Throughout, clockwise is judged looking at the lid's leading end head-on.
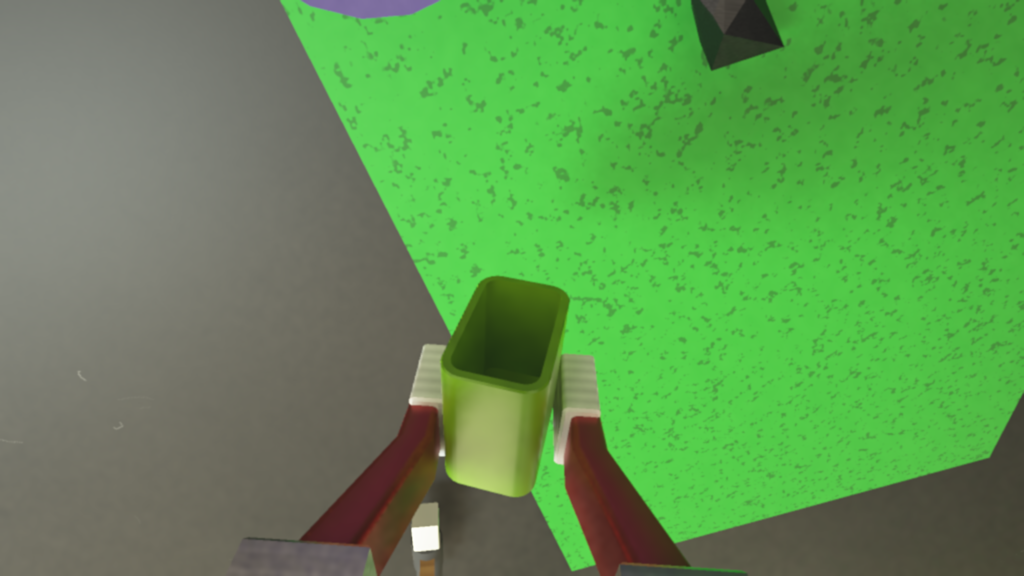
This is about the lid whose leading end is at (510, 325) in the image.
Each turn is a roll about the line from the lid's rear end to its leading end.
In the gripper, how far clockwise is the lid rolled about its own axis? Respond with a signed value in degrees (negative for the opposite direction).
11
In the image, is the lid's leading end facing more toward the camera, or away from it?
toward
